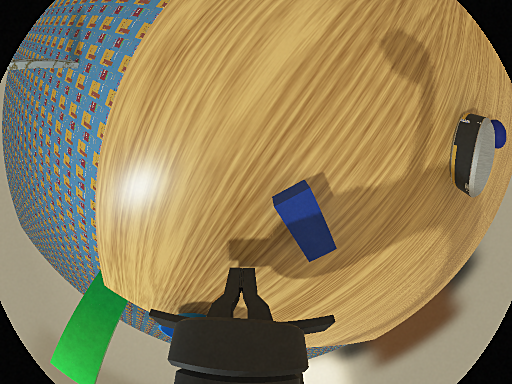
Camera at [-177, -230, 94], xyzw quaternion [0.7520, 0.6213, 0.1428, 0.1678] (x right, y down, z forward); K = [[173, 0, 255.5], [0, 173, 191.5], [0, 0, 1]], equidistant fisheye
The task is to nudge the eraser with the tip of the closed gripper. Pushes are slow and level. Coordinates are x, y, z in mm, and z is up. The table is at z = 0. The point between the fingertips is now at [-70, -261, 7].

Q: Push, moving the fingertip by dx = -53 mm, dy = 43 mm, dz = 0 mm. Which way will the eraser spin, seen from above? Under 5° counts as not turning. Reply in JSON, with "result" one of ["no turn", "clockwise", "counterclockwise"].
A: {"result": "clockwise"}
